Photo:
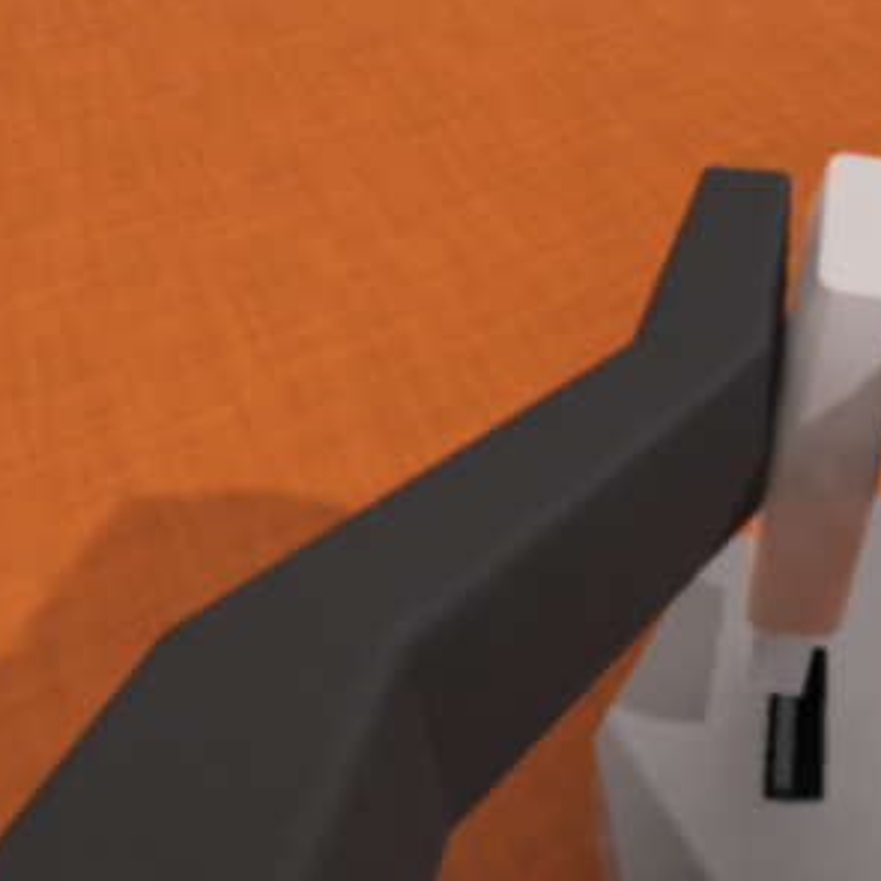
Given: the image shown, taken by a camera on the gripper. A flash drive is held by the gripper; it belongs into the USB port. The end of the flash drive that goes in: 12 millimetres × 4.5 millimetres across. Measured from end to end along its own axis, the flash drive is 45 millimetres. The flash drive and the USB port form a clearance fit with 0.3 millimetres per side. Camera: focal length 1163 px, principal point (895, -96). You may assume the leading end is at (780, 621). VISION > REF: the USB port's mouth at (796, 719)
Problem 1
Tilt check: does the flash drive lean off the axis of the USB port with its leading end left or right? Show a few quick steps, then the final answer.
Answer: Leading end at (780, 621)
30 mm back along its center line: (834, 375)
If it were straight, that would be at (816, 374)
The difference has a component of 18.0 px right
At about 13.38 px/mm, that's 18.0 / 13.38 = 1.3 mm
Its top leans asin(1.3 / 30) = 2° that way, so its leading end points left
Answer: Left
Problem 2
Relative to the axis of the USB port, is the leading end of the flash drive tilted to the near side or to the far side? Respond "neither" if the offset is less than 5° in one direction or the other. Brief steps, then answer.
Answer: If it were straight, the flash drive would be seen about 32° from end-on
It's seen about 32° from end-on
Its top leans 32 - 32 = 0°
Answer: neither
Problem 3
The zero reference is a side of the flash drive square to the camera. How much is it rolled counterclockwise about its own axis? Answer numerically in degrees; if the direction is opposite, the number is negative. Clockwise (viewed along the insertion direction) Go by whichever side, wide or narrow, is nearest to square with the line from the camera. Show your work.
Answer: Across its leading end, its midline runs from (754, 618) to (806, 624)
Square to the camera, that would run from (755, 615) to (806, 627)
So it's rolled about 6° counterclockwise
Answer: +6
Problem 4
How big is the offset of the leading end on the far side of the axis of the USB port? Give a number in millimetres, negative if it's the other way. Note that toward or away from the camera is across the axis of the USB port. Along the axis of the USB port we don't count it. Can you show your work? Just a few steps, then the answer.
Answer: Leading end at (780, 621), USB port at (796, 719)
Gap along the axis ≈ 8.1 mm
Pushed straight in, it lands at (772, 677)
Its miss has a component of 37.4 px to the far side
Scale that way ≈ 12.05 px/mm
Offset = 37.4 / 12.05 = 3.1 mm
Answer: +3.1
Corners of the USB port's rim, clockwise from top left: (772, 643), (827, 646), (824, 803), (761, 800)
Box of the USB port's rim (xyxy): [761, 643, 827, 803]
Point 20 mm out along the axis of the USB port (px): (820, 573)
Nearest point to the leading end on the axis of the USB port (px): (805, 663)
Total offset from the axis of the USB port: 4.1 mm
